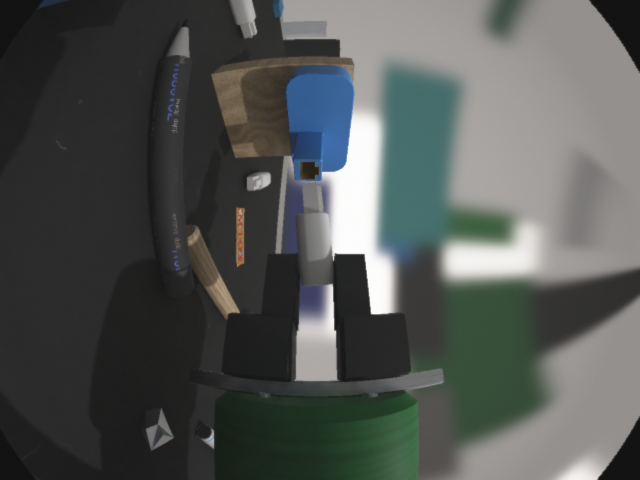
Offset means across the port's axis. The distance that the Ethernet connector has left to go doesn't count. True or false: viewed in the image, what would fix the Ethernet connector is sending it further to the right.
False

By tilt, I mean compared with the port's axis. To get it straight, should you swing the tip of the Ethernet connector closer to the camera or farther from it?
farther

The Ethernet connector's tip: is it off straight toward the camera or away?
Toward, by 16°.

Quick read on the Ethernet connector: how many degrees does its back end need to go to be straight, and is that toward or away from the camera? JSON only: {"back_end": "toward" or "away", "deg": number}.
{"back_end": "toward", "deg": 16}

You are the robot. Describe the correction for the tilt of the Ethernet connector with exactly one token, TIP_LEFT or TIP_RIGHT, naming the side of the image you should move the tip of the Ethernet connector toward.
TIP_RIGHT

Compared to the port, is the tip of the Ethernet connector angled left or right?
Left.

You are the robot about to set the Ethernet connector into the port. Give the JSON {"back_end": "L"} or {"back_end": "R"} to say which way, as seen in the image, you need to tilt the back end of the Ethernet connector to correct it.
{"back_end": "L"}
